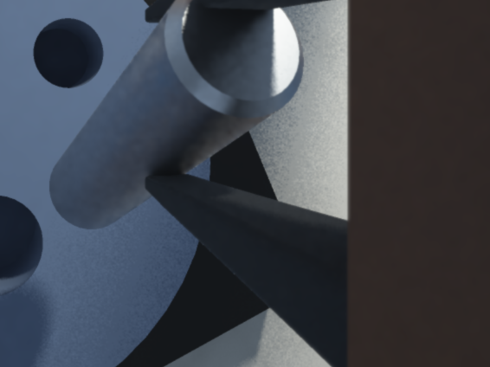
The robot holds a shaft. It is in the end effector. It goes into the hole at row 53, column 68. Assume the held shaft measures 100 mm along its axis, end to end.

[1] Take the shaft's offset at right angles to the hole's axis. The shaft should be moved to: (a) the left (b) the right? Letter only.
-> a

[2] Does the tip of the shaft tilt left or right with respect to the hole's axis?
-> Left

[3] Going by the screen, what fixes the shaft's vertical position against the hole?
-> Bring it higher

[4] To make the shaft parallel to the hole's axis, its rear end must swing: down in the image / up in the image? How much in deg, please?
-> Down, 20.3 degrees

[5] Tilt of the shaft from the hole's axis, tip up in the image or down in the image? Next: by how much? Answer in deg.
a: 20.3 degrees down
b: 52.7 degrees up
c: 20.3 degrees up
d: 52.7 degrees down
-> a

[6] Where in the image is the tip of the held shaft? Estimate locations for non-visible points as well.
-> x=89, y=188

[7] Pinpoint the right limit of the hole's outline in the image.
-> x=103, y=53

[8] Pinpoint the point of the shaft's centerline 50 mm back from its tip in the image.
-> x=142, y=136

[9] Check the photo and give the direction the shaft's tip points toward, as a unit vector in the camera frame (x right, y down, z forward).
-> [-0.31, 0.37, 0.87]

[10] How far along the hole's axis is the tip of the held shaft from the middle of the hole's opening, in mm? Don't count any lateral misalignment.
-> Unclear from nearly end-on: about 24 to 48 mm. A side view would help.

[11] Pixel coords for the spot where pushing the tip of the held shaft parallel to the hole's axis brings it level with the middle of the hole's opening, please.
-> x=72, y=173

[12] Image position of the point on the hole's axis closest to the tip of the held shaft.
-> x=84, y=44

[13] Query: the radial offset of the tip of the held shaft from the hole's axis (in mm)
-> 40.8 mm
